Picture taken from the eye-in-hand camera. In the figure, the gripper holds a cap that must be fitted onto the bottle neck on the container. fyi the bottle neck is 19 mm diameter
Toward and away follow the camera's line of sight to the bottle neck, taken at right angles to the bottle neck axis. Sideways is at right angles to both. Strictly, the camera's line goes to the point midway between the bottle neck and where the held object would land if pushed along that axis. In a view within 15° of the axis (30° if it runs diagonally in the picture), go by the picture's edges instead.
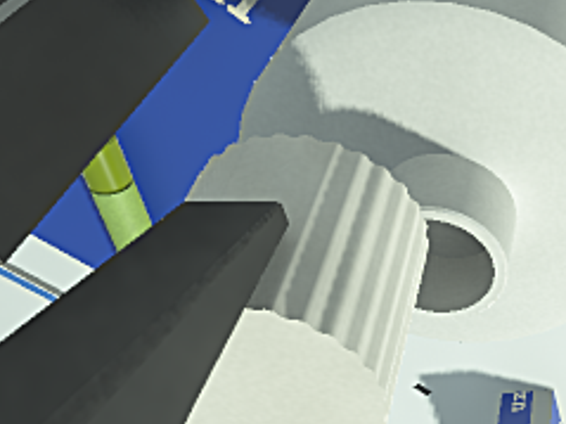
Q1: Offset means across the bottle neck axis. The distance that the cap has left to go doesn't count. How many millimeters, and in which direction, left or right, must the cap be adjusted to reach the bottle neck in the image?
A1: 15 mm, right
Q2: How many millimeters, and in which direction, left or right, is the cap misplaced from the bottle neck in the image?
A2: 15 mm, left
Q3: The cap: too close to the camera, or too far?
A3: Too close
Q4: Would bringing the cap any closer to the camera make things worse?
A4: Yes
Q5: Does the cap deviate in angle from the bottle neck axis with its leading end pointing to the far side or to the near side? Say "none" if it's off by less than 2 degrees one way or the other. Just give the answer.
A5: Near side
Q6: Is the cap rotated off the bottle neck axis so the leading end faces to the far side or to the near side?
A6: Near side
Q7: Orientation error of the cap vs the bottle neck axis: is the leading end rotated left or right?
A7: Left
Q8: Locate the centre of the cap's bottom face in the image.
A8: (314, 226)
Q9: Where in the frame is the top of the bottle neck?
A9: (433, 267)
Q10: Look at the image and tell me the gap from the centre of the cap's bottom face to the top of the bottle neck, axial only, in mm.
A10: 5 mm
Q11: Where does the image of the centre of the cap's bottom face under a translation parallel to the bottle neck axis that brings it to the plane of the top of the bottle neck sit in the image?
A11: (325, 201)
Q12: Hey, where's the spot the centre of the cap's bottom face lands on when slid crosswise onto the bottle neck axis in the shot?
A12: (427, 293)
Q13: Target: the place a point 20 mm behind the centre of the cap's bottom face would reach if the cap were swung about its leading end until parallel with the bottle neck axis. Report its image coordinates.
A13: (260, 347)
